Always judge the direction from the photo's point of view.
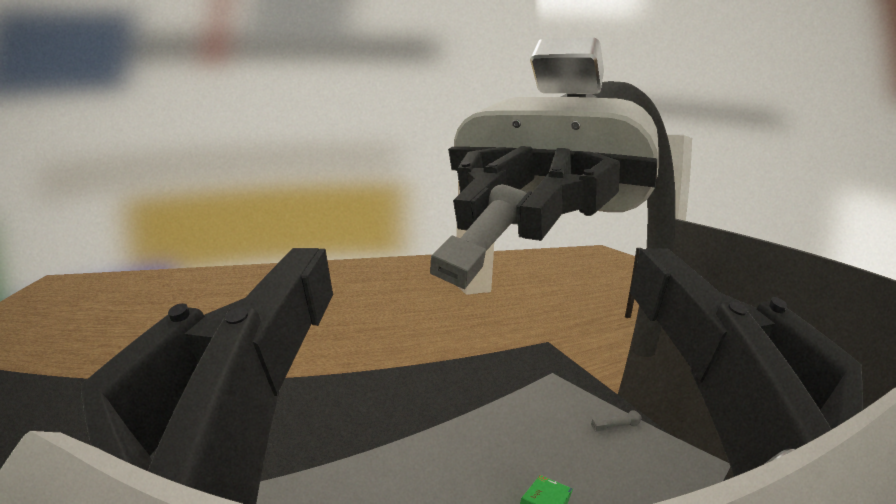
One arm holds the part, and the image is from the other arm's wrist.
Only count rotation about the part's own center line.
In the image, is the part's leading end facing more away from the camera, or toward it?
Toward

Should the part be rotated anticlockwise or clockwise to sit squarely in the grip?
Anticlockwise
